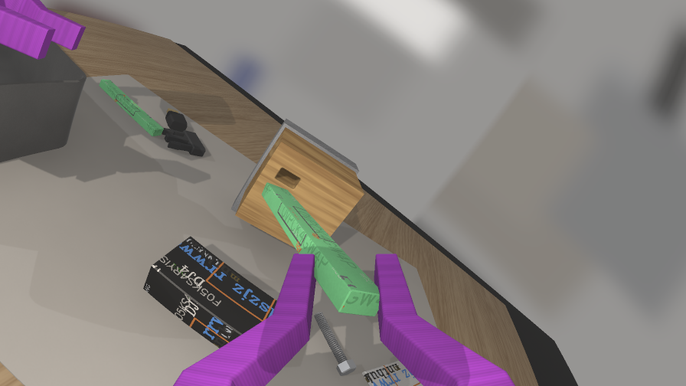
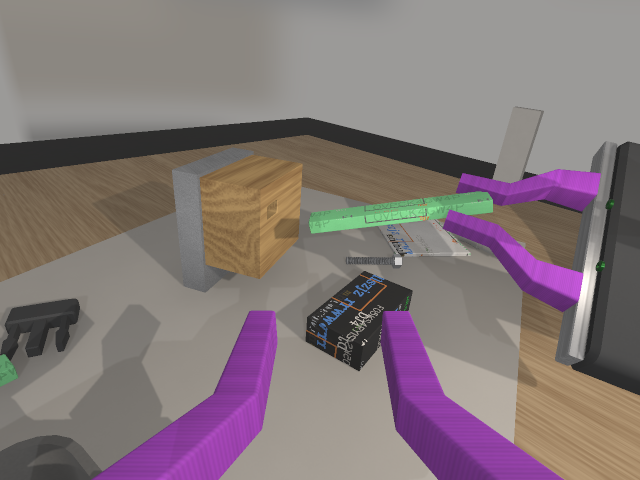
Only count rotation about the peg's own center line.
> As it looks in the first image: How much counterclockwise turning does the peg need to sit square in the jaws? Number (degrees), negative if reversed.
+28.5
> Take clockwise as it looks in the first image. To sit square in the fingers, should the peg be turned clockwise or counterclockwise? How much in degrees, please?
Counterclockwise, 28.5°
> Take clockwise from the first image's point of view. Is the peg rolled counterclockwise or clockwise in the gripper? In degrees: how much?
Clockwise, 28.5°
